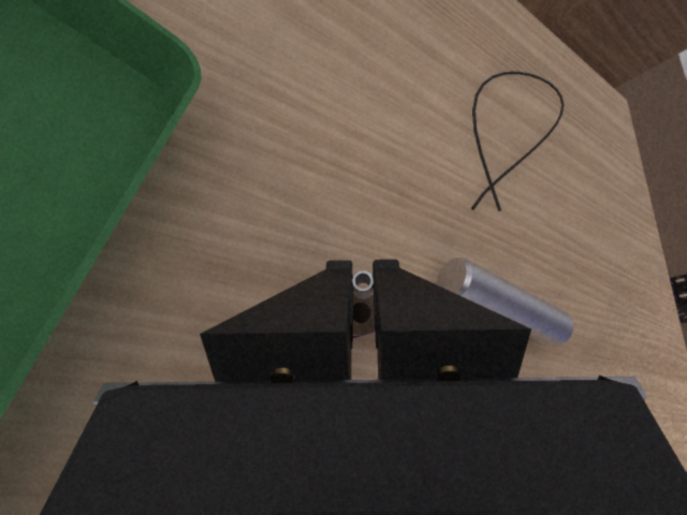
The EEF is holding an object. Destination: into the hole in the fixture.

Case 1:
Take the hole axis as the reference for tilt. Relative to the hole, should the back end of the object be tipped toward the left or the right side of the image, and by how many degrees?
Toward the right side, 9 degrees
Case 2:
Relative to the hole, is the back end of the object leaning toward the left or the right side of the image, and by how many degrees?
Toward the left side, 9 degrees
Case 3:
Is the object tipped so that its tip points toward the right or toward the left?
Its tip points toward the right.
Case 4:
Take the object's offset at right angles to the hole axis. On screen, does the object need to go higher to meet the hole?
No
